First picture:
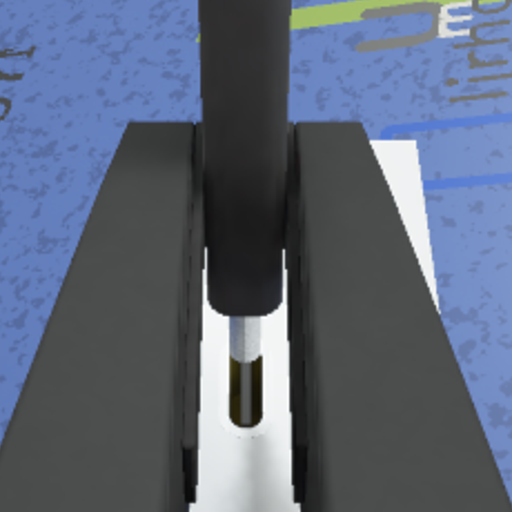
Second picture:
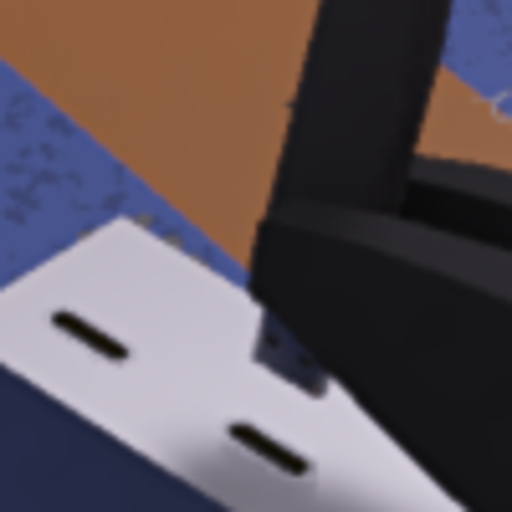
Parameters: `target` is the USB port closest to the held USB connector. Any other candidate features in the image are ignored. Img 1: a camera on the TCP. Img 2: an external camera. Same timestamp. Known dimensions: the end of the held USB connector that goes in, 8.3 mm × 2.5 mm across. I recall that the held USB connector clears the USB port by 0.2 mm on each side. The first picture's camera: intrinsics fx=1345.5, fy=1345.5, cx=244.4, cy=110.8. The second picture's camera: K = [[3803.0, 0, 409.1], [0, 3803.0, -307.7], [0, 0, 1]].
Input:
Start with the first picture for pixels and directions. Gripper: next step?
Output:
It's lined up and straight, so push it straight in.
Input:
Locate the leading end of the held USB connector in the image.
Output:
(244, 322)
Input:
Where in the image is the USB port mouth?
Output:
(245, 385)
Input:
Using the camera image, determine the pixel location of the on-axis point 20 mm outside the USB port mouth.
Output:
(245, 223)
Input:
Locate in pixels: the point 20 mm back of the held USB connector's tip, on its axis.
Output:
(244, 140)
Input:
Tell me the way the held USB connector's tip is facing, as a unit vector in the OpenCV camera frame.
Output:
[0.00, 0.74, 0.67]
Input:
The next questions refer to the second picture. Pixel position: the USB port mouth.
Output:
(268, 449)
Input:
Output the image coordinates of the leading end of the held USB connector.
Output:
(288, 375)
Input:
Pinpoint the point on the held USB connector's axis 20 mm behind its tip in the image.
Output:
(337, 192)
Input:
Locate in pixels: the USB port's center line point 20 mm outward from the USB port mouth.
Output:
(315, 270)
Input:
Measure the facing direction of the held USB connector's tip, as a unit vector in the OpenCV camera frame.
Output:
[-0.22, 0.87, 0.44]
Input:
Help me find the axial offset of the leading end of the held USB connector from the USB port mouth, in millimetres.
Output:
8.6
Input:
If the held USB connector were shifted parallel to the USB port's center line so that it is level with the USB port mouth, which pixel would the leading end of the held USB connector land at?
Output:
(268, 450)
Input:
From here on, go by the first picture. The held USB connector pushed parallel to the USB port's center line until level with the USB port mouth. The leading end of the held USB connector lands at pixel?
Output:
(244, 387)
